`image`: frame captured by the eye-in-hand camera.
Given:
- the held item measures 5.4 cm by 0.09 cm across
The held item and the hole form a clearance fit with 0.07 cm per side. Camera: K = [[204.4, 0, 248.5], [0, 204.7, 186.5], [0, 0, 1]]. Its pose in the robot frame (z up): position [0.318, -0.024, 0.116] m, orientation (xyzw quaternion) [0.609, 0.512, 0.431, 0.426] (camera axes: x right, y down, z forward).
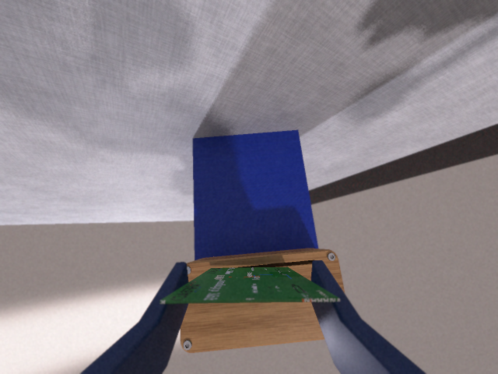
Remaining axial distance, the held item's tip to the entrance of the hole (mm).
Hard to tell when looking along the axis: about 0 to 14 mm. A side view would settle it.
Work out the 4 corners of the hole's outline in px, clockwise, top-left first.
(237, 267), (314, 259), (314, 263), (238, 270)
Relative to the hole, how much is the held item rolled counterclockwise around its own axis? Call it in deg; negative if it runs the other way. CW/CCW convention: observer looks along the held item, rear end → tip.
-4
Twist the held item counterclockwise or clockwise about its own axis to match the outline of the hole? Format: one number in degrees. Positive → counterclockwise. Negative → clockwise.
4
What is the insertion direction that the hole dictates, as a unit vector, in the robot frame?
[0.99, -0.10, 0.00]
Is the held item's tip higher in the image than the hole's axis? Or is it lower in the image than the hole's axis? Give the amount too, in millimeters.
Lower, 1.7 mm
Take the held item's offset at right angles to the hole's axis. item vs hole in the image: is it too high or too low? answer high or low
low
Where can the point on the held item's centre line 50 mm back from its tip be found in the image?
(249, 280)
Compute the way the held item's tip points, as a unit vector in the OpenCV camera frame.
[0.00, 0.27, 0.96]
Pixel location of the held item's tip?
(249, 268)
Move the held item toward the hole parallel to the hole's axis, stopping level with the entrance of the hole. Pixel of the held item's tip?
(249, 267)
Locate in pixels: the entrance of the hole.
(276, 265)
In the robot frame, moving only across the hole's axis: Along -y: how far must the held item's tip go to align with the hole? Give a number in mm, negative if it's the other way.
-19.2
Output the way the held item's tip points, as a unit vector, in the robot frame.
[0.99, -0.10, 0.00]
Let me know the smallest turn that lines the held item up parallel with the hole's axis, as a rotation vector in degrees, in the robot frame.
[0, 0, 0]
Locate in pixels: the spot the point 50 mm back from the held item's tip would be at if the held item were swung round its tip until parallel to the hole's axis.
(249, 280)
